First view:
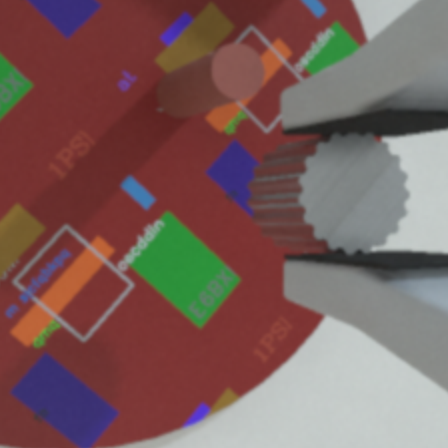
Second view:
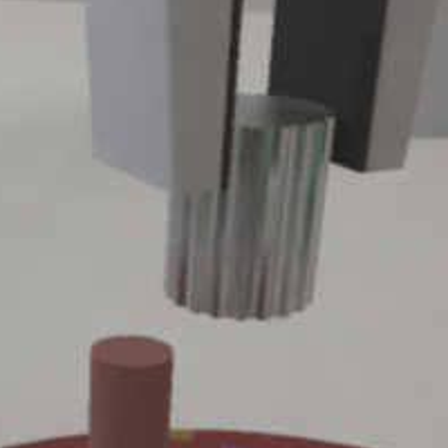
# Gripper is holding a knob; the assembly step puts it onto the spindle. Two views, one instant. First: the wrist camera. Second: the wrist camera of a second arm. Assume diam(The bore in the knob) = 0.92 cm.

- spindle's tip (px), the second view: [132, 350]
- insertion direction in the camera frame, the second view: [-0.01, 0.88, 0.47]
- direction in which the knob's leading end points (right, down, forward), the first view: [-0.44, 0.03, 0.90]

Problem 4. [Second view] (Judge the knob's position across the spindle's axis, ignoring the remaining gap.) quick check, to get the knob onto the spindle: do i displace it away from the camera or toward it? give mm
toward the camera, 19 mm

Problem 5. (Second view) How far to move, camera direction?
19 mm toward the camera.
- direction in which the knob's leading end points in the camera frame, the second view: [-0.01, 0.87, 0.49]

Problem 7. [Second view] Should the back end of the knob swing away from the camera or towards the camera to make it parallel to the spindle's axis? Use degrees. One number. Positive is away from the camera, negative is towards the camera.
1
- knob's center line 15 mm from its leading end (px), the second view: [249, 167]
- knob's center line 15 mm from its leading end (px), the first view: [336, 193]
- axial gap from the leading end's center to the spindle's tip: 0 mm
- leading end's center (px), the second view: [238, 293]
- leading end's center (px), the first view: [298, 196]
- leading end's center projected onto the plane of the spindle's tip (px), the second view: [237, 296]
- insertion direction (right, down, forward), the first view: [-0.46, 0.02, 0.89]

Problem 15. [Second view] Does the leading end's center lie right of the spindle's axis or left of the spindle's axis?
right

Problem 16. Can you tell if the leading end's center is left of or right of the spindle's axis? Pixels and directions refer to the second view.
right
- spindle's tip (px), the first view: [238, 71]
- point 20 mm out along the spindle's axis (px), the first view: [288, 52]
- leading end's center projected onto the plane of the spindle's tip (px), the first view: [297, 196]
